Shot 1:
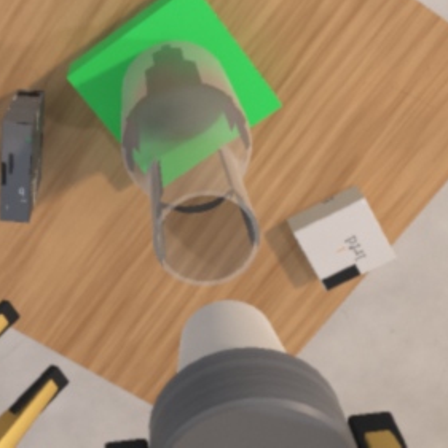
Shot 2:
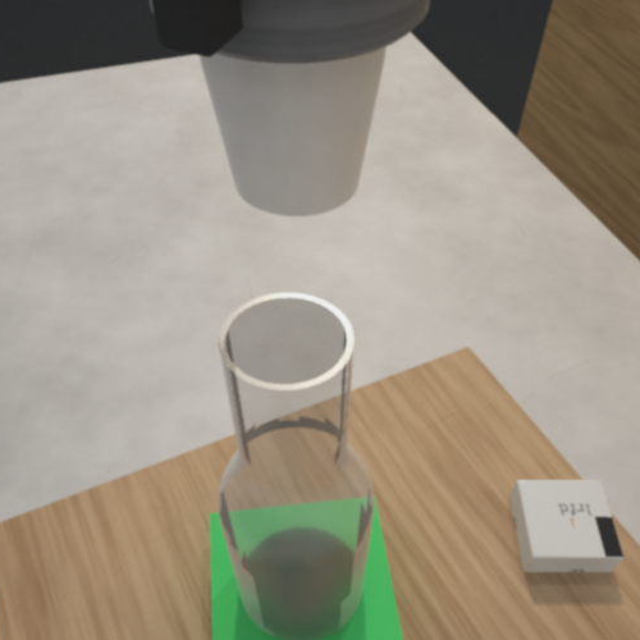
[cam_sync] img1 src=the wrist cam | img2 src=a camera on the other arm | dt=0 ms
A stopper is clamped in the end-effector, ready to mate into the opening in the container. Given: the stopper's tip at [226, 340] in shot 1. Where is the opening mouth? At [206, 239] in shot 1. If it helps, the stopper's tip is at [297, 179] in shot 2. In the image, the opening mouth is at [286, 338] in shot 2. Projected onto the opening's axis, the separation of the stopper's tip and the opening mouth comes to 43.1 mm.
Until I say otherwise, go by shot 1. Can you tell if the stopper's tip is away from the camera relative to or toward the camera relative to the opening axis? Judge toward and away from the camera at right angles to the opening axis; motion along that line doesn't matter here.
Away
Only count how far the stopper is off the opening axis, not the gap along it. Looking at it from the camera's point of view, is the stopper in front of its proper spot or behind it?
behind
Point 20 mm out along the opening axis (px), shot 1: [214, 275]
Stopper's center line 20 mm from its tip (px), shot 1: [238, 397]
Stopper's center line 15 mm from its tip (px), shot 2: [294, 95]
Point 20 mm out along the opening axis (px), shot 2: [282, 272]
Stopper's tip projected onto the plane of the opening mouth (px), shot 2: [302, 343]
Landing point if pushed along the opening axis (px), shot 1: [208, 251]
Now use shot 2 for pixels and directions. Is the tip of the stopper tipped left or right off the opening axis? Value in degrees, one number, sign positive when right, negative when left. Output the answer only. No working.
0.0
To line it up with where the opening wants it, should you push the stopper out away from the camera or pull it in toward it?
Push out
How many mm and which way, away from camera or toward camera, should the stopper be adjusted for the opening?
1.8 mm away from the camera.
